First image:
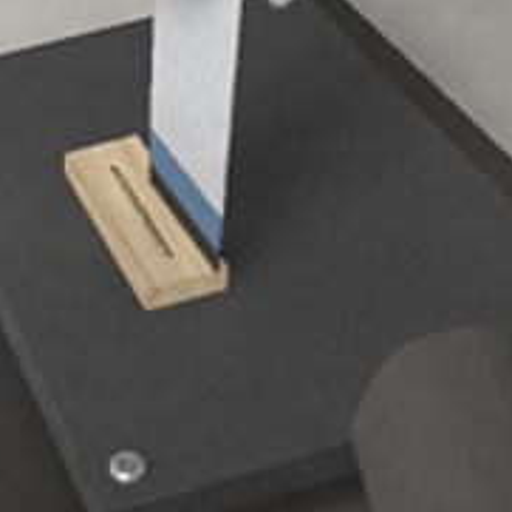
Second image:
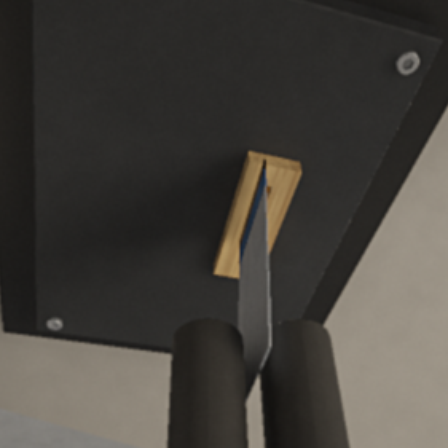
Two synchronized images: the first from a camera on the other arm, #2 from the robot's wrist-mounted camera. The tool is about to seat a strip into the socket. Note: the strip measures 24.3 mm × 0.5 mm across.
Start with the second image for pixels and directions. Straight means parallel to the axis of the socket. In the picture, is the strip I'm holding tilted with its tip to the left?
No
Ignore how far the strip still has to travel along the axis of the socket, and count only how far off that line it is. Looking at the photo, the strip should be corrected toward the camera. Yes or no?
No
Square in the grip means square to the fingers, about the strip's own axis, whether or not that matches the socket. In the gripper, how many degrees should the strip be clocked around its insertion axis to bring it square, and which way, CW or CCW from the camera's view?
10° CCW
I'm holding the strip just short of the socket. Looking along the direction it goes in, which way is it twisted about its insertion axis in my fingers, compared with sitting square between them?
Clockwise
